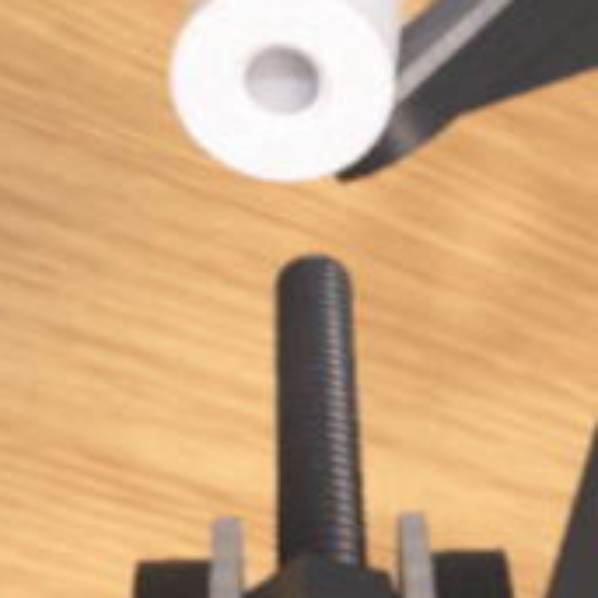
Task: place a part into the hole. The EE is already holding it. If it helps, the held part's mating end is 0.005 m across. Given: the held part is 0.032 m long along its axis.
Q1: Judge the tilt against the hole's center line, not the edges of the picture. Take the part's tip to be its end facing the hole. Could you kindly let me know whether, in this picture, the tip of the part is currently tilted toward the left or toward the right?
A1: The tip is tilted toward the left.
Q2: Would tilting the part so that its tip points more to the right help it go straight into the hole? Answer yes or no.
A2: yes
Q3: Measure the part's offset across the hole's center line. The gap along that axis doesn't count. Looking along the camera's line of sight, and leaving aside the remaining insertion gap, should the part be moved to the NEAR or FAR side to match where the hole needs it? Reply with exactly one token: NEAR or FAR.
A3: NEAR
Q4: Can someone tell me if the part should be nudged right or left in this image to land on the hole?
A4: It should be nudged left.
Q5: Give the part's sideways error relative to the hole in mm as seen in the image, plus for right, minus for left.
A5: +4.5 mm
